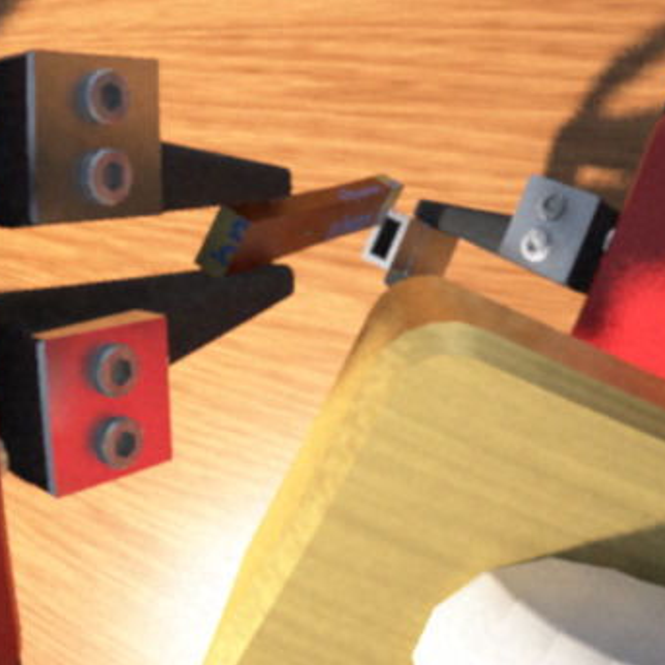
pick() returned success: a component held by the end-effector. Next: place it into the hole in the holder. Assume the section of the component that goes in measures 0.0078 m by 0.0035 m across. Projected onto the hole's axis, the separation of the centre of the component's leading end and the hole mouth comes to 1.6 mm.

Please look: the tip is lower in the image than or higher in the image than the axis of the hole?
higher
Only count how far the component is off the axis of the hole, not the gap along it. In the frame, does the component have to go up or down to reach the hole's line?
It has to go down in the frame.
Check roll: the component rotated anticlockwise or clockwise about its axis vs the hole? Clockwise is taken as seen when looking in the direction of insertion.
clockwise
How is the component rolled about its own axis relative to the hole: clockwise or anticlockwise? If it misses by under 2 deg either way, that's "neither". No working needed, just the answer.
clockwise
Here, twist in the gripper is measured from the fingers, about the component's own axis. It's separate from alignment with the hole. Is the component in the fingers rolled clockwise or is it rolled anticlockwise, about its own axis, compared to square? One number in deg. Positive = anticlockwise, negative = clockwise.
-31
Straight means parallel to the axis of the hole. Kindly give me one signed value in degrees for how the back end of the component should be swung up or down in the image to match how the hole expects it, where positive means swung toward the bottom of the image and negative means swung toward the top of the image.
-13°
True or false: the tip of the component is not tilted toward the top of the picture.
False
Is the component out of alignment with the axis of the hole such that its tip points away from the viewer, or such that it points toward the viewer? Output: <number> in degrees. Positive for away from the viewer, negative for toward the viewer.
19
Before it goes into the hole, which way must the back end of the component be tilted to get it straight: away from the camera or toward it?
The back end must be tilted 19° away from the camera.
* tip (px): (391, 196)
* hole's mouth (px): (385, 237)
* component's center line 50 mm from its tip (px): (288, 225)
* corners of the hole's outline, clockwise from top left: (386, 216), (400, 222), (384, 259), (370, 252)
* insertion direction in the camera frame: [0.67, 0.27, 0.69]
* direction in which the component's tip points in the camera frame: [0.50, -0.03, 0.87]
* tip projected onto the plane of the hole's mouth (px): (395, 198)
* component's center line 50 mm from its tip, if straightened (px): (233, 131)
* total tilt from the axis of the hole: 23 deg
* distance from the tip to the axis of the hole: 8.8 mm
